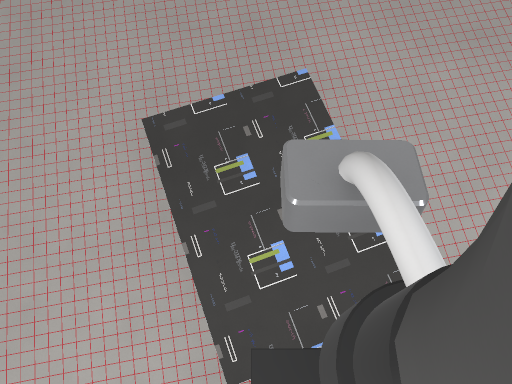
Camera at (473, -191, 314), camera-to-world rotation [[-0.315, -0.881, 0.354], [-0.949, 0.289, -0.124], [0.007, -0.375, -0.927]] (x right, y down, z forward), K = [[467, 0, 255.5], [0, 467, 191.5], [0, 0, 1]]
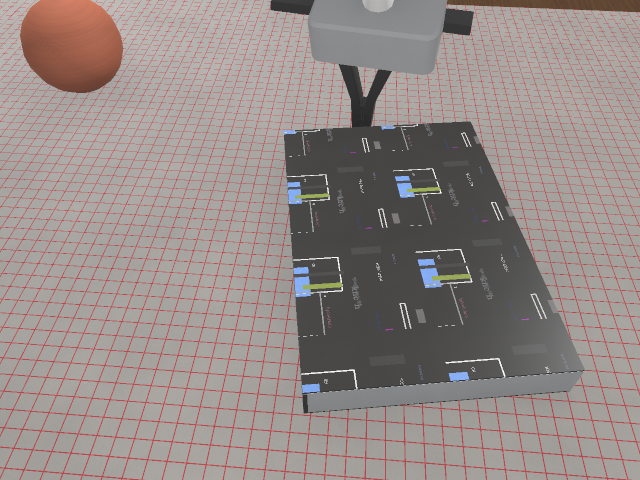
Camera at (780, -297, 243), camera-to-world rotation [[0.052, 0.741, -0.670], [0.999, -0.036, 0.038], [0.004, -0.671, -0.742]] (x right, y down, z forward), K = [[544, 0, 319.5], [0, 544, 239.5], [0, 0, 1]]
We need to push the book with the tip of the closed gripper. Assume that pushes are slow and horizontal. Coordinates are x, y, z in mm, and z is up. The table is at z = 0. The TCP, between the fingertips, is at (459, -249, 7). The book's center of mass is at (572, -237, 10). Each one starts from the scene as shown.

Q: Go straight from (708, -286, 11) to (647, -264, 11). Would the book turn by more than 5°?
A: No

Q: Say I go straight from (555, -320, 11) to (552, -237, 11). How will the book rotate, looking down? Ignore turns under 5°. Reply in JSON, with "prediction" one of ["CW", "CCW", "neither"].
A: {"prediction": "CW"}

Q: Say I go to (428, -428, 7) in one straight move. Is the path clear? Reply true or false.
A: true

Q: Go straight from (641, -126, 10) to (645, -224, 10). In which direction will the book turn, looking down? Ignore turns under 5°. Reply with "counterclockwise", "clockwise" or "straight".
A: clockwise

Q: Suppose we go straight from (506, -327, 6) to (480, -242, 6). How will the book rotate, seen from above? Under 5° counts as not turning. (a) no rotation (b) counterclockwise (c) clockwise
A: c

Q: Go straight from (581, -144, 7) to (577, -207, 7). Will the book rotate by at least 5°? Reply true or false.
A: false

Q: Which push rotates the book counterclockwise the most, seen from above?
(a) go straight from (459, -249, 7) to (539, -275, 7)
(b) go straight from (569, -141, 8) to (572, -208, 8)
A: (a)

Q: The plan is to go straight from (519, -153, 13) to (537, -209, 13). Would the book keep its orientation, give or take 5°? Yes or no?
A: No

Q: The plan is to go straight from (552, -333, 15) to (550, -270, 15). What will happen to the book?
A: It slides, and turns clockwise by about 10° (seen from above).

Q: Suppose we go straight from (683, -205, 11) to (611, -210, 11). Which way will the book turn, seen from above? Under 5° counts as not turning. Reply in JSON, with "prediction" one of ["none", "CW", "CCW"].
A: {"prediction": "CCW"}
